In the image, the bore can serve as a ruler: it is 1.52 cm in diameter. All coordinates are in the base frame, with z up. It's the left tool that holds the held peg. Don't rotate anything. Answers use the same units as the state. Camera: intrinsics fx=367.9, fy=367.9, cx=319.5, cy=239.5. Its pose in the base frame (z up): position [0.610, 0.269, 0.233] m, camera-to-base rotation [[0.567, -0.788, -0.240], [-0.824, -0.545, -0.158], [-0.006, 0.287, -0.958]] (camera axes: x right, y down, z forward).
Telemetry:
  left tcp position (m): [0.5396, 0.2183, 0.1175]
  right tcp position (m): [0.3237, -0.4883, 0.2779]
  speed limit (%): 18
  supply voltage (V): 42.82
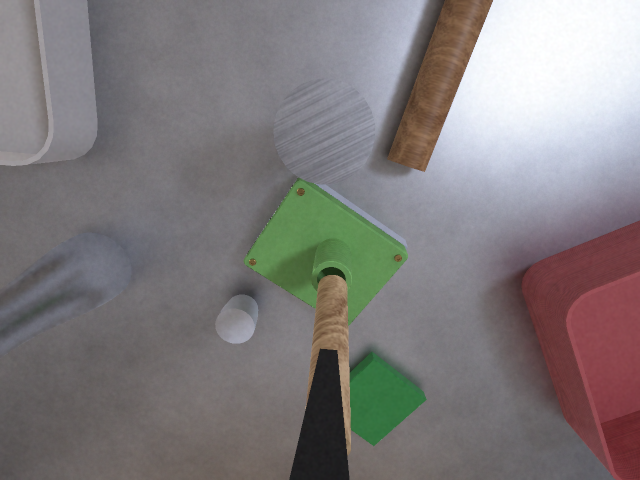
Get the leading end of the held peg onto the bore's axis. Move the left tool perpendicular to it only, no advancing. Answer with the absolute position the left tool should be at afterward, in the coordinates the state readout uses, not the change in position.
[0.5390, 0.2190, 0.1174]
